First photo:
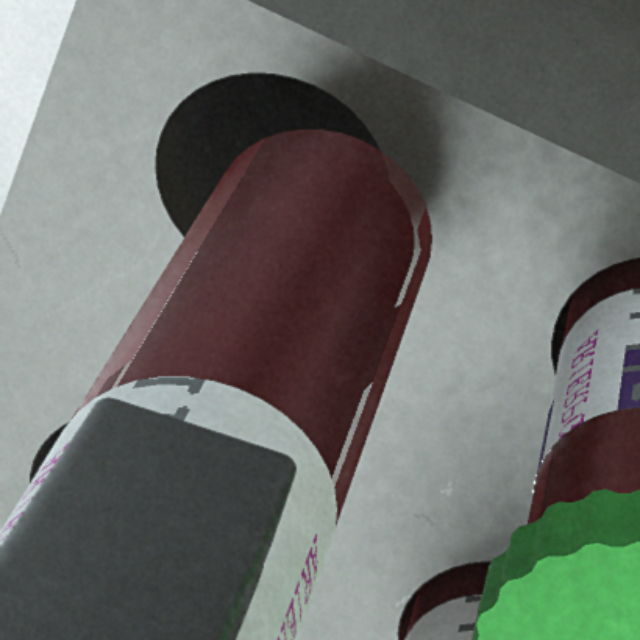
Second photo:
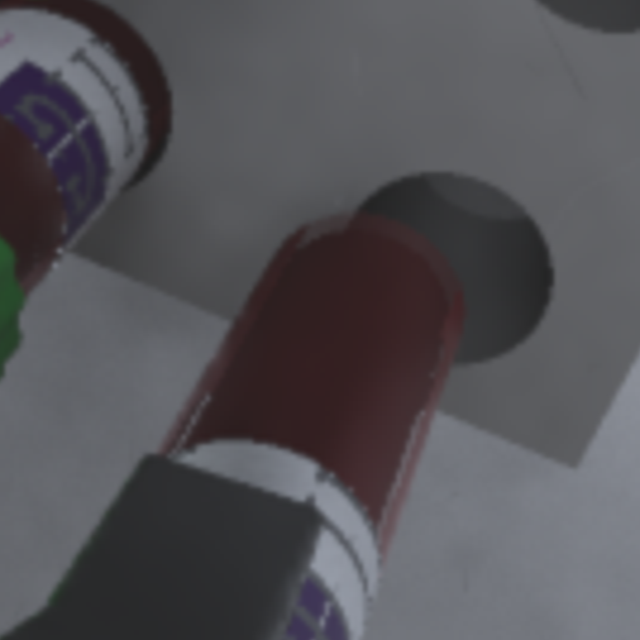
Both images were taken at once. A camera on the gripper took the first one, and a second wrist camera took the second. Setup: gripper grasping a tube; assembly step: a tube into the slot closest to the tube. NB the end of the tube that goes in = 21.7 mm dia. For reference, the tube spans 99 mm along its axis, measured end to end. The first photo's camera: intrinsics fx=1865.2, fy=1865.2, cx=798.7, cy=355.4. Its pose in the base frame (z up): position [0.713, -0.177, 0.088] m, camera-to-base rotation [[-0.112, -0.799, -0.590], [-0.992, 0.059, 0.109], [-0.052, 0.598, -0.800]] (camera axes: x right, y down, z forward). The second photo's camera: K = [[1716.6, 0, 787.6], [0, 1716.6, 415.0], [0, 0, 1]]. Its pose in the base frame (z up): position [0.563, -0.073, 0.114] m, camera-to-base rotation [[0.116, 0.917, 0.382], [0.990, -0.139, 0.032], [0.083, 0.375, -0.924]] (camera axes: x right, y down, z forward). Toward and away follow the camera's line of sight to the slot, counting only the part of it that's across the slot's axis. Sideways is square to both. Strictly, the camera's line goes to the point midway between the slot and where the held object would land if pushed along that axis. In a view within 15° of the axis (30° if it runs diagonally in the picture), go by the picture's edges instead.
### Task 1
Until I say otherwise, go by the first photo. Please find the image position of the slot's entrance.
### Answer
(273, 182)

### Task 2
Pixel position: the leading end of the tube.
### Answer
(325, 225)

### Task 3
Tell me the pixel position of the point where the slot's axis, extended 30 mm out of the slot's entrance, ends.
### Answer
(196, 318)

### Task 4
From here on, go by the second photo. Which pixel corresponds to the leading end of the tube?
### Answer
(366, 301)

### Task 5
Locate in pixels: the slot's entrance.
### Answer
(447, 271)

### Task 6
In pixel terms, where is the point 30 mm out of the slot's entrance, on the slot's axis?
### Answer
(399, 398)

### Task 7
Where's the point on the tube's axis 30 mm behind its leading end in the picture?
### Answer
(303, 439)

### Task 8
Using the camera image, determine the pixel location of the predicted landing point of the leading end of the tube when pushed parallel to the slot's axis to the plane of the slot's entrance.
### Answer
(382, 266)

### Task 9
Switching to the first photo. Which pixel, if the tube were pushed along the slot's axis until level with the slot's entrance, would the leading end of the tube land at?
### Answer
(343, 187)

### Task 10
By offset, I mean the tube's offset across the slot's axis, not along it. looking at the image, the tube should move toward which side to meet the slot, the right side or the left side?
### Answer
the left side

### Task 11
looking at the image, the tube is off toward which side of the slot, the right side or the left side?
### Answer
the right side
